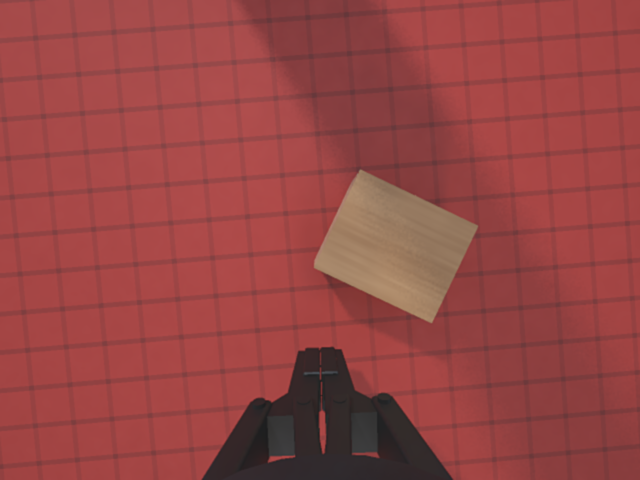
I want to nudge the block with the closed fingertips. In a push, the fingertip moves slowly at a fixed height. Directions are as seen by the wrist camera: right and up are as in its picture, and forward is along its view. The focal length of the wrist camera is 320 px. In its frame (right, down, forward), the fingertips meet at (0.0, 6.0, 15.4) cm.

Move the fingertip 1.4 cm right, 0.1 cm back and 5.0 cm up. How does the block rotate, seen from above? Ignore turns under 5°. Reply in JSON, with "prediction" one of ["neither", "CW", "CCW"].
{"prediction": "CW"}

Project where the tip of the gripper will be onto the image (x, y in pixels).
(349, 259)

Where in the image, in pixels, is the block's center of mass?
(386, 245)

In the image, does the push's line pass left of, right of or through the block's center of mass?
Left of it

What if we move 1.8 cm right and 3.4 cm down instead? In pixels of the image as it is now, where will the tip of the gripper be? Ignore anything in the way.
(357, 434)

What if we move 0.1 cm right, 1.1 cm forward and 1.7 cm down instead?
(323, 388)

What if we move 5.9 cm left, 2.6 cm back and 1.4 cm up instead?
(173, 352)

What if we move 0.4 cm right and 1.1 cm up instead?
(329, 341)

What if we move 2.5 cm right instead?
(373, 363)
